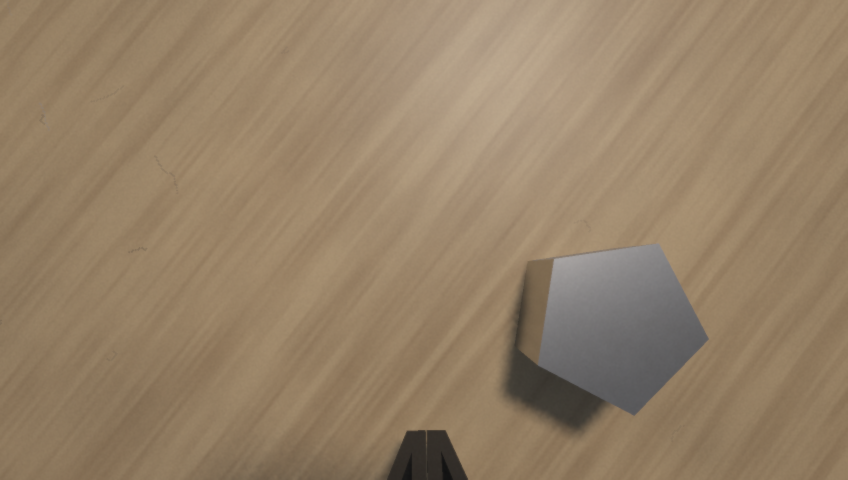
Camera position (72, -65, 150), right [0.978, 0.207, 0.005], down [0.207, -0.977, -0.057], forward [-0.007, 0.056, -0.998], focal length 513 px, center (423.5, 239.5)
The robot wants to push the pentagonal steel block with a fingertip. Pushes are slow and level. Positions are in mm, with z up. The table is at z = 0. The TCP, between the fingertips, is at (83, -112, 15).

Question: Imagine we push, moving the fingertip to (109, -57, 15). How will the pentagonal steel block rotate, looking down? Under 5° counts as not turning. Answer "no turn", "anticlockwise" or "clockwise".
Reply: clockwise
